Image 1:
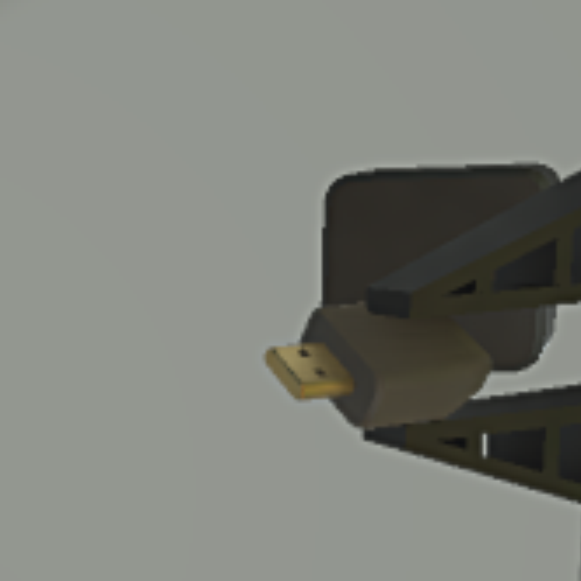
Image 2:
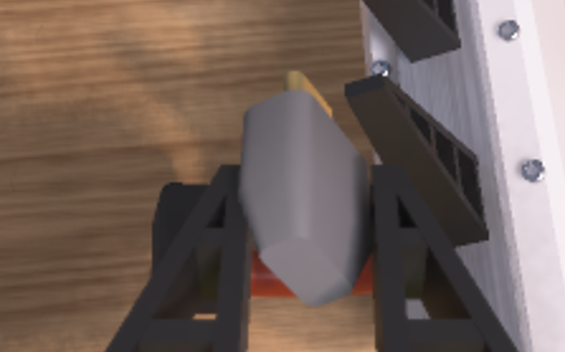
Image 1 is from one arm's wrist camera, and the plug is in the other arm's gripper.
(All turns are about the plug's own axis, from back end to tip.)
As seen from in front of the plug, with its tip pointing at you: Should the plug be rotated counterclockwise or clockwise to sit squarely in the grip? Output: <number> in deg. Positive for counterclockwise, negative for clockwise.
+30
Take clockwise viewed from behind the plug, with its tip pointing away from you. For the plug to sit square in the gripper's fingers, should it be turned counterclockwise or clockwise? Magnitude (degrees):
30° clockwise
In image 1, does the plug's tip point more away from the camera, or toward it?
toward
